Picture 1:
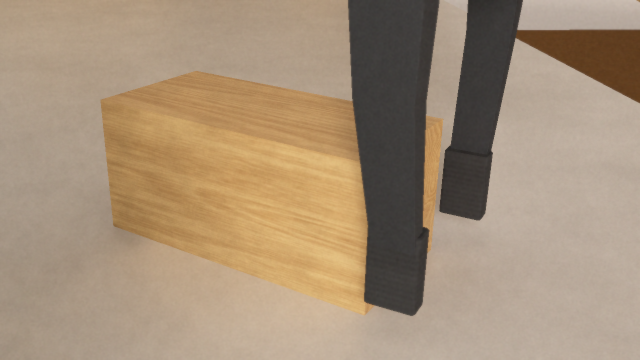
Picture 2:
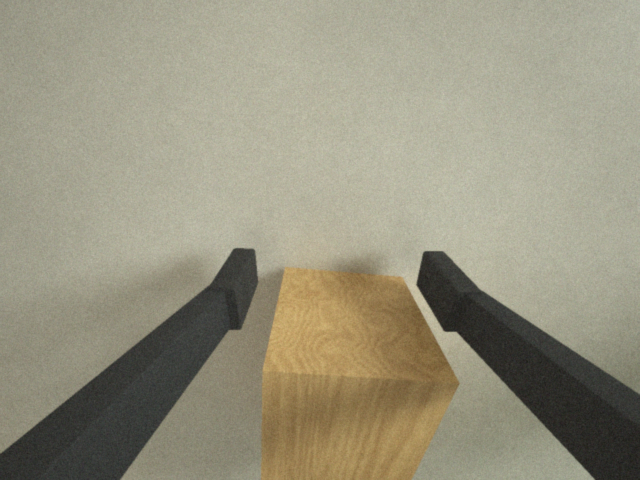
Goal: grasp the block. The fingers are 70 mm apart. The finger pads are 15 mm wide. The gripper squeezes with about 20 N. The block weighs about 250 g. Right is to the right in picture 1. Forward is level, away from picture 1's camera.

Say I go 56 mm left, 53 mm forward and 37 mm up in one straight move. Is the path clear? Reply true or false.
false
